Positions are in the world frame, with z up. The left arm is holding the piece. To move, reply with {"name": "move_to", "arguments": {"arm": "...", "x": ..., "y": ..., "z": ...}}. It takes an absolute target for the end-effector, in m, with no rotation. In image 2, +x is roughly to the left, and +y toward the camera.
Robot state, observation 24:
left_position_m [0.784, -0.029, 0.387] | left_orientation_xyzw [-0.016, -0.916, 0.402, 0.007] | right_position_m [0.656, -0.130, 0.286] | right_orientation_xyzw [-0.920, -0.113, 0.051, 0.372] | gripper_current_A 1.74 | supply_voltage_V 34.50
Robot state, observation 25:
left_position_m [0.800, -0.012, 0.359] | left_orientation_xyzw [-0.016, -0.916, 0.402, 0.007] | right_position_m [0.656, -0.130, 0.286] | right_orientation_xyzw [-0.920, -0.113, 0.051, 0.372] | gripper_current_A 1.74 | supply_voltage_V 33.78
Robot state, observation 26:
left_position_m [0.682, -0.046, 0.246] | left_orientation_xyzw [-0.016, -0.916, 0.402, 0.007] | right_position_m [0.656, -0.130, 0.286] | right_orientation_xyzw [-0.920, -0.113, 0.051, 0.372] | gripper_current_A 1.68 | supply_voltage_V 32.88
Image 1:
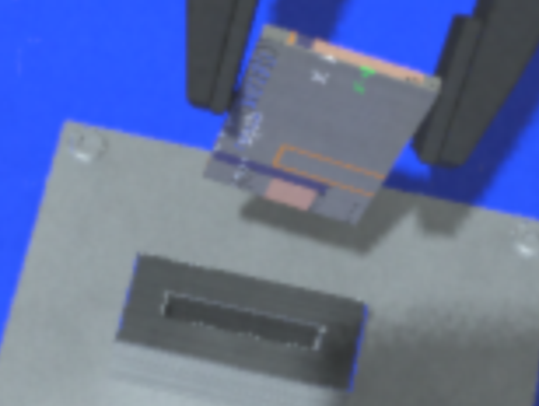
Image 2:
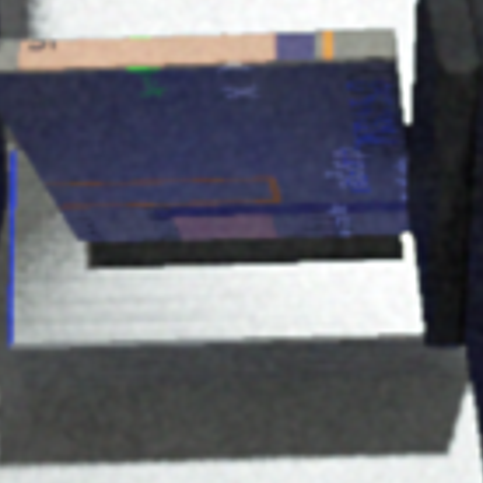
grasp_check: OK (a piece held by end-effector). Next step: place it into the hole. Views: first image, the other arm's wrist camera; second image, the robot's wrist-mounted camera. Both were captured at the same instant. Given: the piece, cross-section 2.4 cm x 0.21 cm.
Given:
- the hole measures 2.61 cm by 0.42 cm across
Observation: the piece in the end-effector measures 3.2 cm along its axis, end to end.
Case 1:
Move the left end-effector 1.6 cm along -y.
{"name": "move_to", "arguments": {"arm": "left", "x": 0.682, "y": -0.062, "z": 0.246}}

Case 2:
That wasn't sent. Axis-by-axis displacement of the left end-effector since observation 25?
[-0.118, -0.034, -0.113]

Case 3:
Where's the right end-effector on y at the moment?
-0.130

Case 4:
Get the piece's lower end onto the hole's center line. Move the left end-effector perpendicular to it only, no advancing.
{"name": "move_to", "arguments": {"arm": "left", "x": 0.682, "y": -0.053, "z": 0.246}}
